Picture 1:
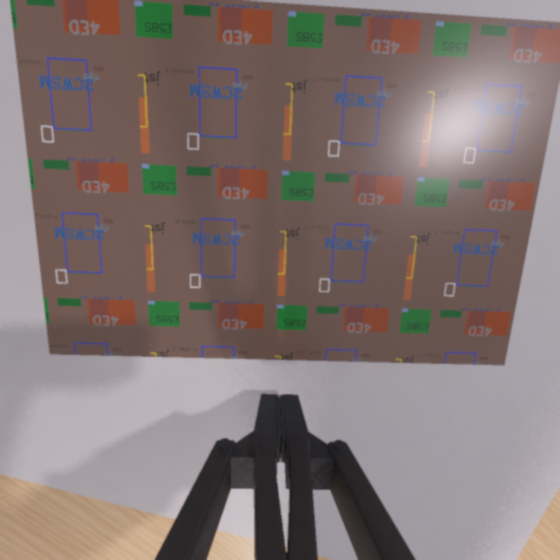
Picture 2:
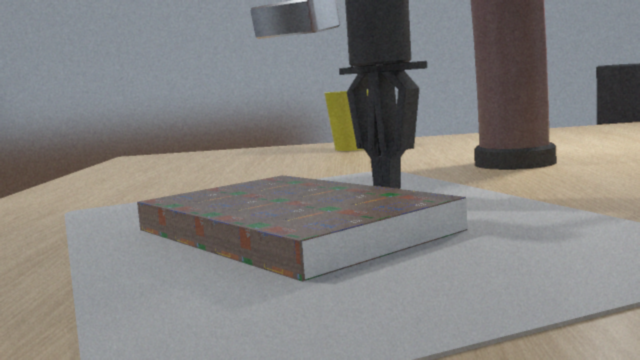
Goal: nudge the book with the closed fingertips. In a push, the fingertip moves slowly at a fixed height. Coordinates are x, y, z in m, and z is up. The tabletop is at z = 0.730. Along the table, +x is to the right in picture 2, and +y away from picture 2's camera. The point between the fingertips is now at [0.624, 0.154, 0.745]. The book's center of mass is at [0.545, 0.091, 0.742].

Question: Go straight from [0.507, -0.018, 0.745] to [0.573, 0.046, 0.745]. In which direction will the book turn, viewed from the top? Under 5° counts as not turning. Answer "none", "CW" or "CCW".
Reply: CCW
